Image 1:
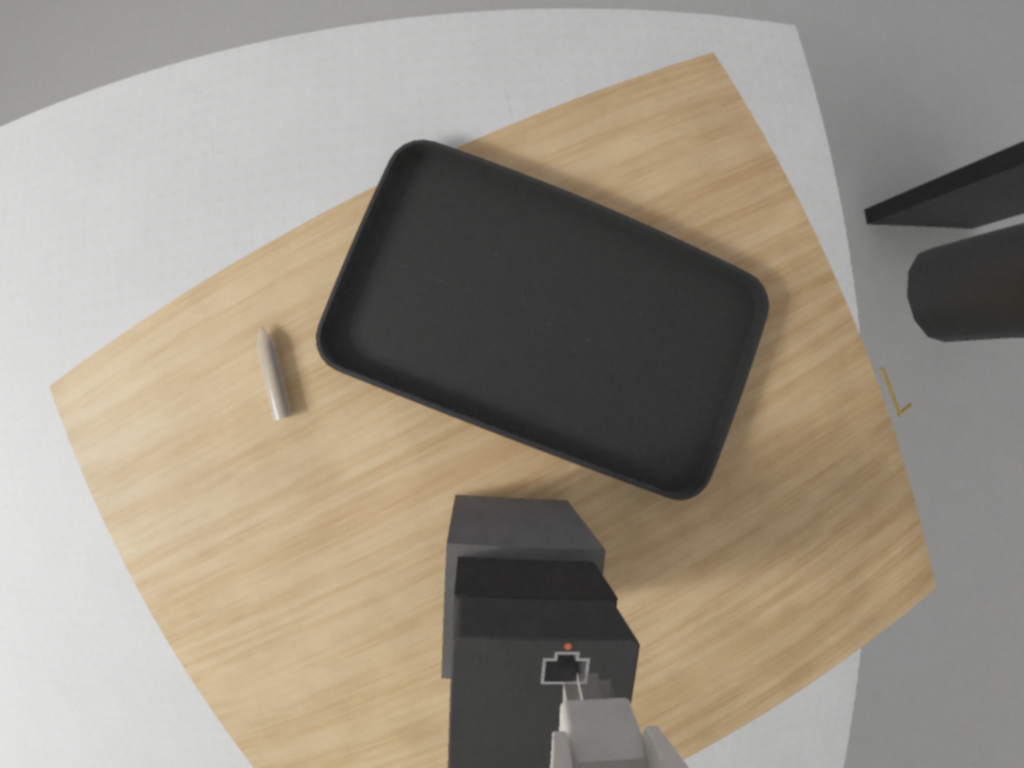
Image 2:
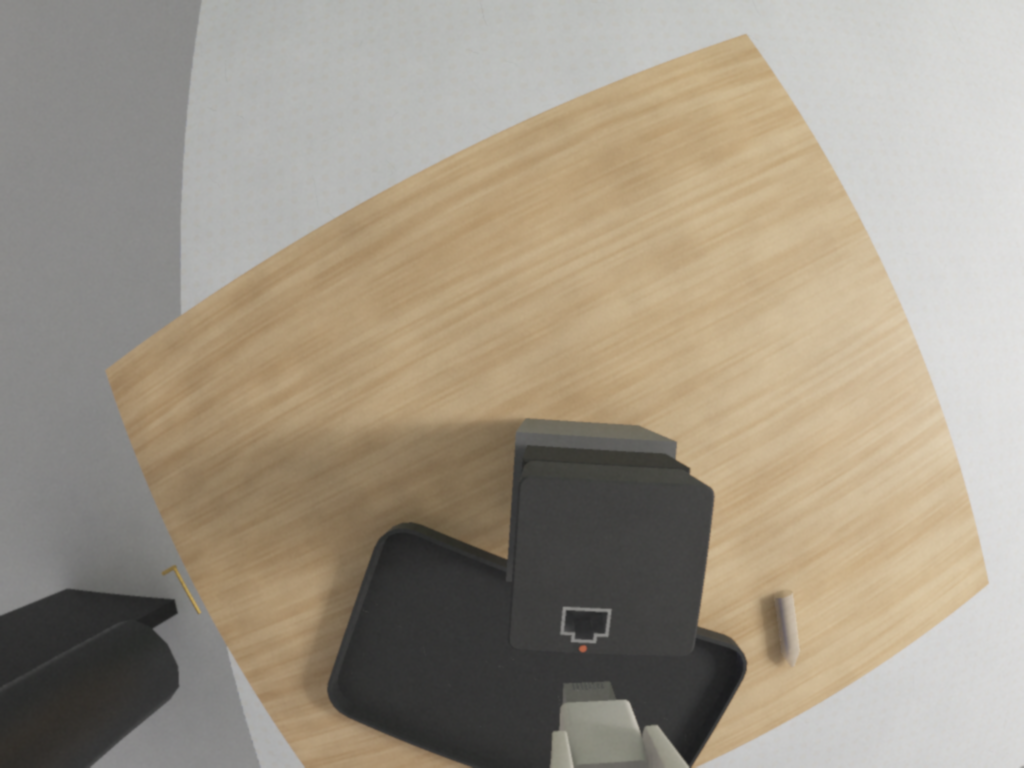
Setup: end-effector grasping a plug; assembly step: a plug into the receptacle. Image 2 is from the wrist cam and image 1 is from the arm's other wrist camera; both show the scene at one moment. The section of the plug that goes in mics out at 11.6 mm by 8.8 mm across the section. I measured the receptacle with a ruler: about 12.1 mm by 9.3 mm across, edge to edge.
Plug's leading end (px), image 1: (586, 691)
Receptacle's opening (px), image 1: (565, 671)
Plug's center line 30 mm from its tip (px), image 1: (603, 760)
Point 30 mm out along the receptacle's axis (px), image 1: (582, 725)
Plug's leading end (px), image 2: (586, 693)
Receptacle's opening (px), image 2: (585, 622)
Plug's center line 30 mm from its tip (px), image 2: (603, 762)
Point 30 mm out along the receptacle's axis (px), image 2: (593, 669)
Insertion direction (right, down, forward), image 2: [0.06, 0.00, 1.00]
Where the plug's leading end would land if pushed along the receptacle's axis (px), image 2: (581, 648)
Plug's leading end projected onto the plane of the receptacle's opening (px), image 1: (569, 646)
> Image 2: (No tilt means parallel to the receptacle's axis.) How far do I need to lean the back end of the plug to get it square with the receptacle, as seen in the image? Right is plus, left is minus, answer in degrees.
-3.4°
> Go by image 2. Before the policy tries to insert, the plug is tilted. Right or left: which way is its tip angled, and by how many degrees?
Left, 3.4 degrees
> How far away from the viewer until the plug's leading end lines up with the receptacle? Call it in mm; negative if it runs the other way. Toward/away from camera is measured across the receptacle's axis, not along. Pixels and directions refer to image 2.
-8
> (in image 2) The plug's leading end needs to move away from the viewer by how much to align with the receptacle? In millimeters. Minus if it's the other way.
-8
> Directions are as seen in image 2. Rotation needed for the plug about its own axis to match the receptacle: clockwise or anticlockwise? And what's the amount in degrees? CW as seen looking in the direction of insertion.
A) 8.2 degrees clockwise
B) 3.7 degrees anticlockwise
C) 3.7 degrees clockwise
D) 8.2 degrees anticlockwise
C
